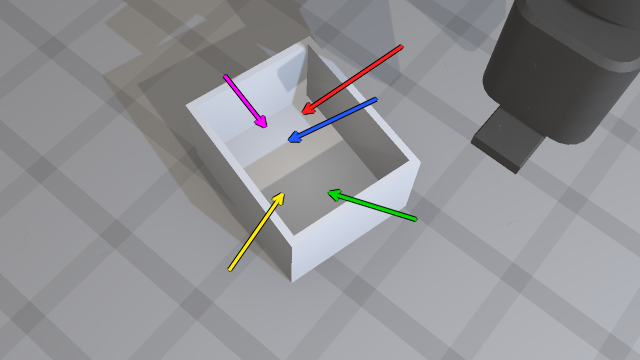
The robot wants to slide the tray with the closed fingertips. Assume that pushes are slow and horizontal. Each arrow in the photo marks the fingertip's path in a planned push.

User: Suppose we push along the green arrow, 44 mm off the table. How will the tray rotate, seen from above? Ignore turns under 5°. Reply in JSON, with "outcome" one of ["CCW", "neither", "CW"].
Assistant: {"outcome": "CW"}
